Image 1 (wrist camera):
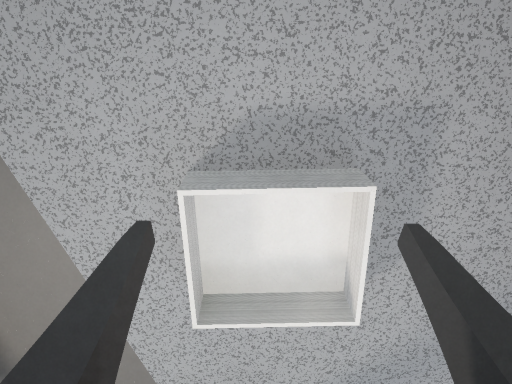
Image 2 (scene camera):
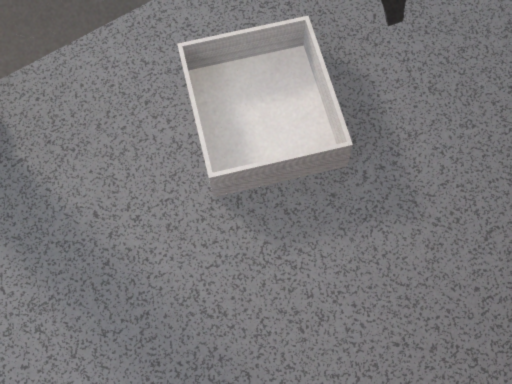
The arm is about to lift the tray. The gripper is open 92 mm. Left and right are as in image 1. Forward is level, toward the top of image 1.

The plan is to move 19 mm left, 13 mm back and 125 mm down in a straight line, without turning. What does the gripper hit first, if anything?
Nothing
